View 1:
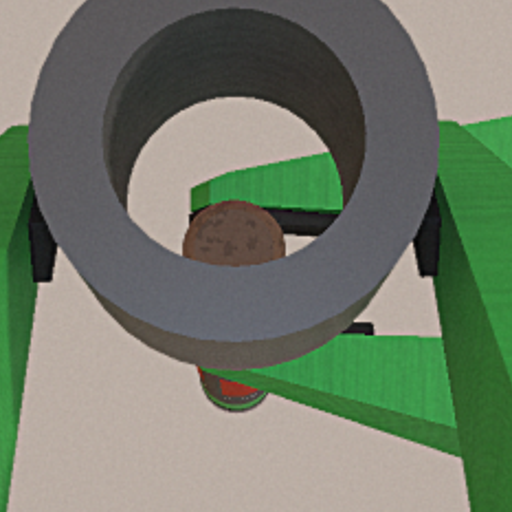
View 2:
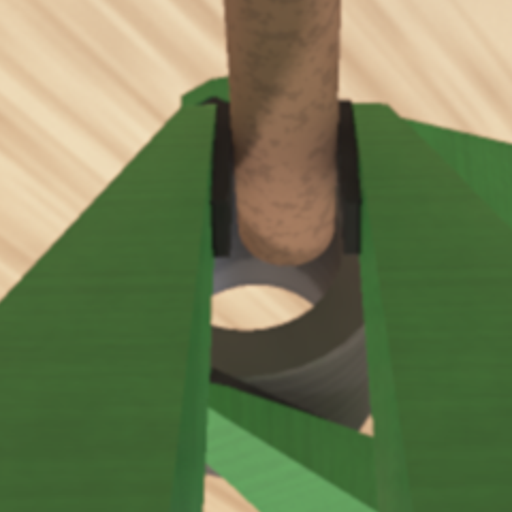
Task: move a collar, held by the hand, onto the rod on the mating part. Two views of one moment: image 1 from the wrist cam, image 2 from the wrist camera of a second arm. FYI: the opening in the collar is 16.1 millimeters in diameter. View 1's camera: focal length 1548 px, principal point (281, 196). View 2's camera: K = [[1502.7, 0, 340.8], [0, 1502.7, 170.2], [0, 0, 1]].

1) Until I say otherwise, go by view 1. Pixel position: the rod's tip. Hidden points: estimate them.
(234, 249)

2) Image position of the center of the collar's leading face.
(235, 201)

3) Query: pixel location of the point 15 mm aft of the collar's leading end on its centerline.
(234, 159)

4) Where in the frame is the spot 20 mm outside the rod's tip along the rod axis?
(233, 199)

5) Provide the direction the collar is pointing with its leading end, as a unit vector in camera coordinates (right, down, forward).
[-0.03, 0.19, 0.98]

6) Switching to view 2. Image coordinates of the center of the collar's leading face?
(248, 244)

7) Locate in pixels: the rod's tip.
(286, 230)

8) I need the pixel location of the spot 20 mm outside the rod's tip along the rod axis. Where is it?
(288, 339)

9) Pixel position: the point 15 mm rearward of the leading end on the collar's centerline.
(252, 326)

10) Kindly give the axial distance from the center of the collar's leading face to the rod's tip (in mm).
2

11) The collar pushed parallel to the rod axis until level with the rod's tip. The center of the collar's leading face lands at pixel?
(247, 232)

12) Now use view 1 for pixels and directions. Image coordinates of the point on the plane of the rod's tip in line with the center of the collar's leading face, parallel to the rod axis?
(235, 206)

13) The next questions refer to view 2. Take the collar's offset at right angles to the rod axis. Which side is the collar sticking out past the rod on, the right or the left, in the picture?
left

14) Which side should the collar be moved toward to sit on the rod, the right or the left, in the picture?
right

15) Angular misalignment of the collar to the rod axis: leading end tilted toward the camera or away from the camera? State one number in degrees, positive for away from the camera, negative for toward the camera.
0

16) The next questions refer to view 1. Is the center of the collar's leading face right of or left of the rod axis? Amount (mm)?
0 mm

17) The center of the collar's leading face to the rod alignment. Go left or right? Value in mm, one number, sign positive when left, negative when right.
0
